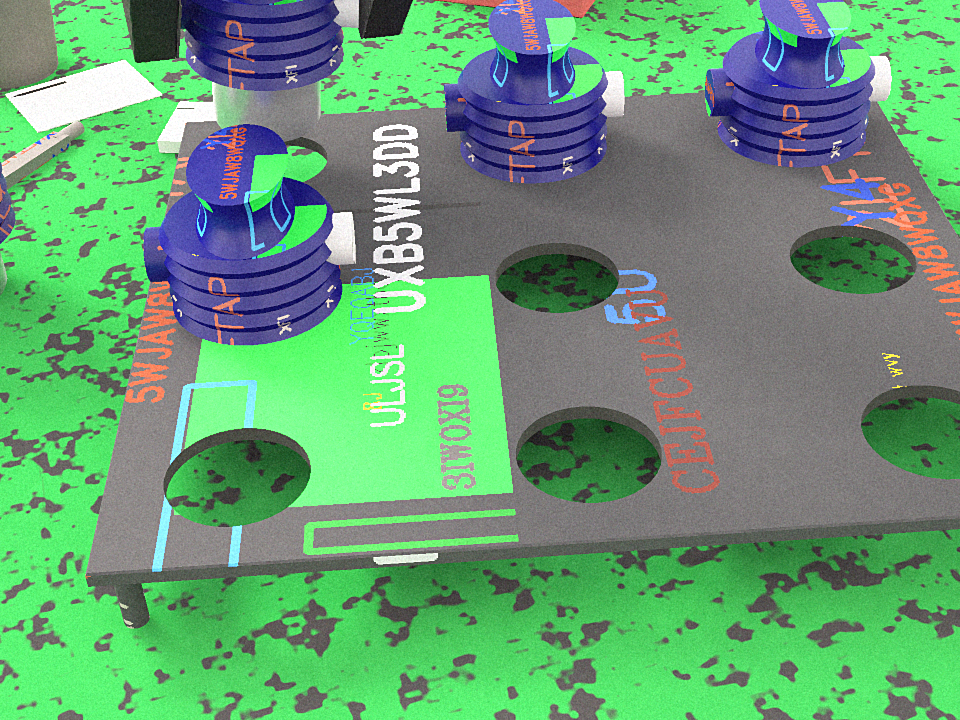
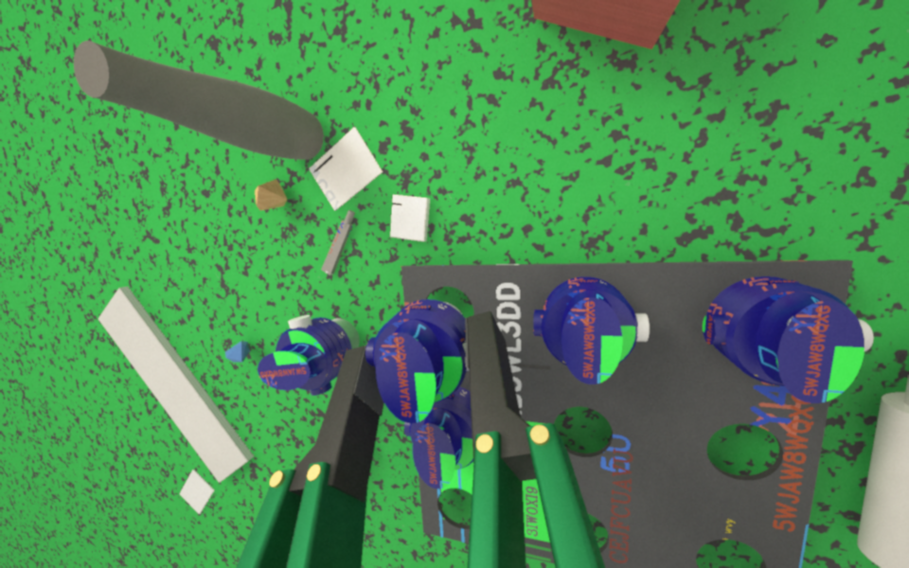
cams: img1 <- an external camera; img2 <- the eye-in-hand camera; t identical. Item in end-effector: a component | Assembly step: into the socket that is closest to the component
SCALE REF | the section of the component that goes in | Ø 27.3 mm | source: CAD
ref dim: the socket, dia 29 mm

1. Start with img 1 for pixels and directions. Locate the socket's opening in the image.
(273, 161)
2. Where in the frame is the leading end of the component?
(267, 117)
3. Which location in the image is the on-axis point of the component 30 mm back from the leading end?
(263, 9)
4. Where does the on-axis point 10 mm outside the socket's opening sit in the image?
(268, 127)
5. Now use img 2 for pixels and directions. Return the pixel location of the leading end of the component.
(440, 326)
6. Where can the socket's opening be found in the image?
(448, 312)
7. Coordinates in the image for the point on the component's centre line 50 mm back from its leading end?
(408, 375)
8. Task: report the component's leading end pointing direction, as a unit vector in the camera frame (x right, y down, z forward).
[0.20, -0.23, 0.95]
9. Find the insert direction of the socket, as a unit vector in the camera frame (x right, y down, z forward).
[0.29, -0.19, 0.94]
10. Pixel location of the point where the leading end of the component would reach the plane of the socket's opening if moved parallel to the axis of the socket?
(449, 318)
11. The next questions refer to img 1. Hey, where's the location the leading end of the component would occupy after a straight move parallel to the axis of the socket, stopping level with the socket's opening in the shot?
(274, 167)
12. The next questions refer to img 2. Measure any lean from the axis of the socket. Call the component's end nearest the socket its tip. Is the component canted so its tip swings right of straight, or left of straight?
Left
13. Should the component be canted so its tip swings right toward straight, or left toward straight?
Right
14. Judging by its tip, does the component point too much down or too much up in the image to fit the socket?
up
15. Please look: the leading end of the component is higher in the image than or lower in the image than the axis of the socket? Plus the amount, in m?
lower, 0.0032 m
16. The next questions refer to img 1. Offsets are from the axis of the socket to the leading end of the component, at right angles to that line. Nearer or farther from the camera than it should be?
nearer
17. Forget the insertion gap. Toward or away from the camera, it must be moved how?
Away from the camera
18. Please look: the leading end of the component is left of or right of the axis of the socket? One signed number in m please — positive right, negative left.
0.0002
